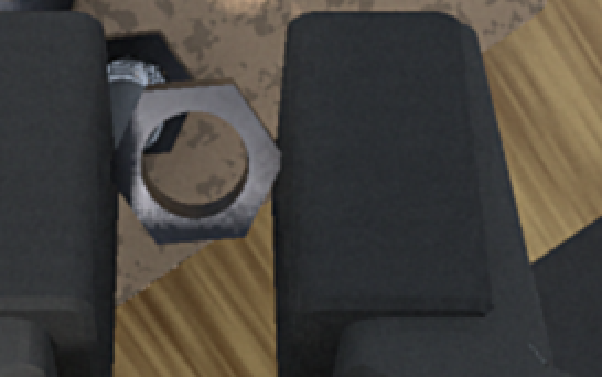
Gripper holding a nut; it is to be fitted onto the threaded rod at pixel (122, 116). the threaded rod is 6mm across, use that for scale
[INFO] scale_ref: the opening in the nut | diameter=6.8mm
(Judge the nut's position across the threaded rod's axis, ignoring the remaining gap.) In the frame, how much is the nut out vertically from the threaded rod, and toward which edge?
1.1 mm, toward the bottom edge
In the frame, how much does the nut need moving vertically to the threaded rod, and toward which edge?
1.1 mm, toward the top edge
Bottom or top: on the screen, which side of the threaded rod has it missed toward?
bottom
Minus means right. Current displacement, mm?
-5.2 mm
